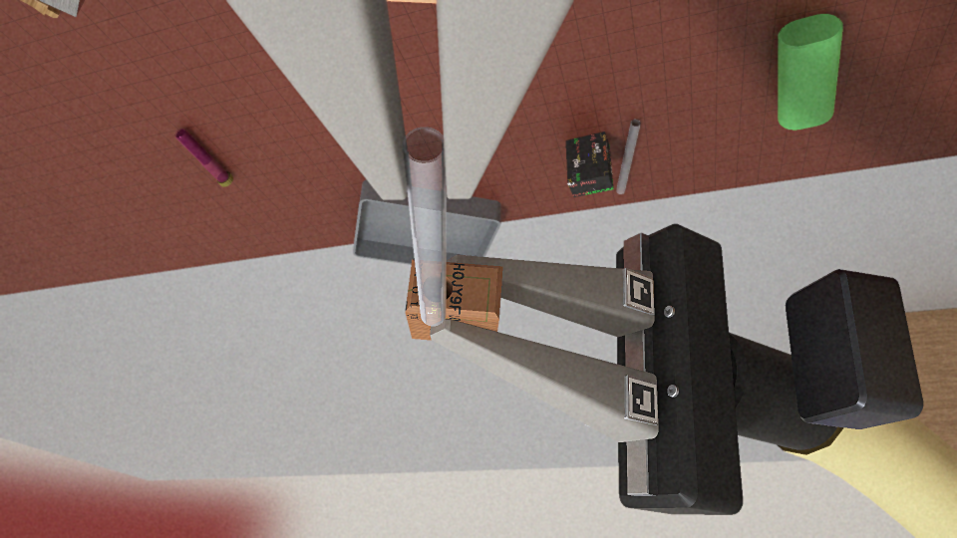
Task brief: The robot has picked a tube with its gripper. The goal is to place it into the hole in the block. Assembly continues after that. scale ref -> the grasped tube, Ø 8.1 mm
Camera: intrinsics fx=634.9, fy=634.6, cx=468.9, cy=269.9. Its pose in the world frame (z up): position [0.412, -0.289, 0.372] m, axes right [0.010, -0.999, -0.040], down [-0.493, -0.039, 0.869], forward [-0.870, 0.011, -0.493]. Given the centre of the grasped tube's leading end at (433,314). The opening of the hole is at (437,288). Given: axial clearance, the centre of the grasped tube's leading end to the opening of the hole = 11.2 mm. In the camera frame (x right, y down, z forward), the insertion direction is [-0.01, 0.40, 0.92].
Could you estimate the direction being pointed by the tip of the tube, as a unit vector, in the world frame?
[-0.99, 0.03, -0.10]

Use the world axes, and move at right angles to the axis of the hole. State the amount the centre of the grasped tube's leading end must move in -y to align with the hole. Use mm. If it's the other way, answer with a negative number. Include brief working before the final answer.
Move right ≈ 2.4 mm, along [0.02, -0.99, -0.17]
Move away from the camera ≈ 13.4 mm, along [0.10, 0.17, -0.98]
y: 2.4 × -0.99 + 13.4 × 0.17 = -0.1 mm
=> 0.1

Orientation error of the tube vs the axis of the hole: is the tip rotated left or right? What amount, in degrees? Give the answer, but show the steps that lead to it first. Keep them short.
Tip at (433,314)
50 mm back along its center line: (429,245)
If it were straight, that would be at (423,245)
The difference has a component of 5.7 px right
At about 4.06 px/mm, that's 5.7 / 4.06 = 1.4 mm
Its back end leans asin(1.4 / 50) = 2° that way, so its tip points left
=> Left, 2°

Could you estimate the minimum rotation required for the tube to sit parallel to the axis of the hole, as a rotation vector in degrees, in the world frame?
[0, 0, 2]

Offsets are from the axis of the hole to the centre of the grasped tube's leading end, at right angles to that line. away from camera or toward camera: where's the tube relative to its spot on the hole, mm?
toward camera, 13.4 mm

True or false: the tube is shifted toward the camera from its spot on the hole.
True

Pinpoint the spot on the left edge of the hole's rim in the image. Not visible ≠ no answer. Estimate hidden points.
(422,289)

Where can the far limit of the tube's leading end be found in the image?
(431,302)

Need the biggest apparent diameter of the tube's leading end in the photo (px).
25 px

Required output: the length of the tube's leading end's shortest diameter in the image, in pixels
24 px

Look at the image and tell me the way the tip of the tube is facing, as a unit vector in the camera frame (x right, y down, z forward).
[-0.03, 0.40, 0.91]

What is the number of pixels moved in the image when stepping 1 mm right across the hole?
2.9

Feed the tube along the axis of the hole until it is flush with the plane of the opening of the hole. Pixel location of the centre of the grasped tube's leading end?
(434,325)
